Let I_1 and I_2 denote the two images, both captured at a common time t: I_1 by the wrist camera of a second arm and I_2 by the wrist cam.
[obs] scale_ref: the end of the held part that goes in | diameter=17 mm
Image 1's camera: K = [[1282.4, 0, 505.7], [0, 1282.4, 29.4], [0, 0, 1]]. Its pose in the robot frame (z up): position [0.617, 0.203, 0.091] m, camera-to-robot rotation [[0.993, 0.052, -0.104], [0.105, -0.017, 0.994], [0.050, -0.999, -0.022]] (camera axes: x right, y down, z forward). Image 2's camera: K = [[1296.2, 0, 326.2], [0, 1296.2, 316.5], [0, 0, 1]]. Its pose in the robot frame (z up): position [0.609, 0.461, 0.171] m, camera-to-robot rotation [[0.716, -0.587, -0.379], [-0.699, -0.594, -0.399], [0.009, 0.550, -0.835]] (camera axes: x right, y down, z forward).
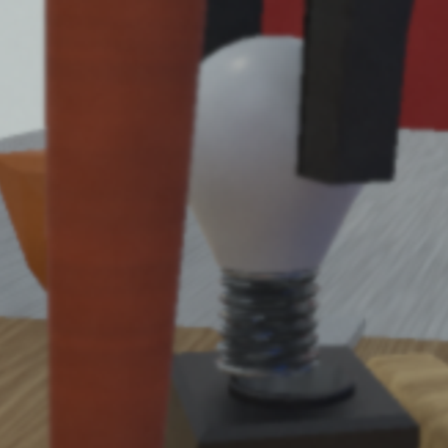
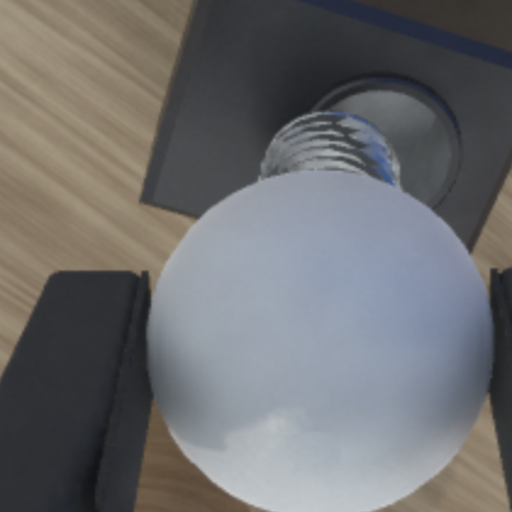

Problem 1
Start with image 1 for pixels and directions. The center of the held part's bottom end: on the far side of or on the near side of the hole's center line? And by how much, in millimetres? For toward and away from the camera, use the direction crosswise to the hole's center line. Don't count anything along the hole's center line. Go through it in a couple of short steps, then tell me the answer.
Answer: Image 1: leading end at (267, 366), hole at (293, 376)
Image 2: leading end at (330, 170), hole at (378, 157)
Let g be the gap along the axis, d the offset away from image 1's camera, and s the offset to the right in image 1
s ≈ -4.2 mm
In image 1 it looks 1.7 mm out along the axis: 0.96 g + 0.29 d = 1.7
In image 2 it looks -6.0 mm across the axis (right is positive): -0.8 d + 0.6 s = -6.0
Solving: g = 0.5 mm, d = 4.4 mm
Answer: Far side, 4.4 mm
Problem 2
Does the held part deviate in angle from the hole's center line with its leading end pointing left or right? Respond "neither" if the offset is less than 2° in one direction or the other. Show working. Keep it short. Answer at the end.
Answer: Leading end at (267, 366)
50 mm back along its center line: (275, 62)
If it were straight, that would be at (281, 62)
The difference has a component of 6.0 px left
At about 6.19 px/mm, that's 6.0 / 6.19 = 1.0 mm
Its tail end leans asin(1.0 / 50) = 1° that way, so its leading end points right
Answer: neither
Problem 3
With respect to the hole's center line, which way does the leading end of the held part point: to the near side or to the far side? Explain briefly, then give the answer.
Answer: If it were straight, the held part would be seen about 74° from end-on
It's seen about 76° from end-on
Its tail end leans 76 - 74 = 2° to the far side, so its leading end points to the near side
Answer: Near side
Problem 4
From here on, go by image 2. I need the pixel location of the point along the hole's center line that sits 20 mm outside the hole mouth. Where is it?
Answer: (386, 240)
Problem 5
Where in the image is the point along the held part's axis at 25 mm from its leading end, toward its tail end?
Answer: (324, 277)
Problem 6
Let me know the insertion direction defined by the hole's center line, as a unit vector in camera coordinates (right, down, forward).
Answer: [-0.01, -0.55, 0.83]
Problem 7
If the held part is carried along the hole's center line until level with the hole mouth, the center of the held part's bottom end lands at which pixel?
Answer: (330, 168)
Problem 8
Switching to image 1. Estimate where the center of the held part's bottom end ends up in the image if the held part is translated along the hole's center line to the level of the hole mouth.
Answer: (267, 369)
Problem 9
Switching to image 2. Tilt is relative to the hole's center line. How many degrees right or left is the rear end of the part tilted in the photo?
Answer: 2° left.
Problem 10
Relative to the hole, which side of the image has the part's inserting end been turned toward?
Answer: Right
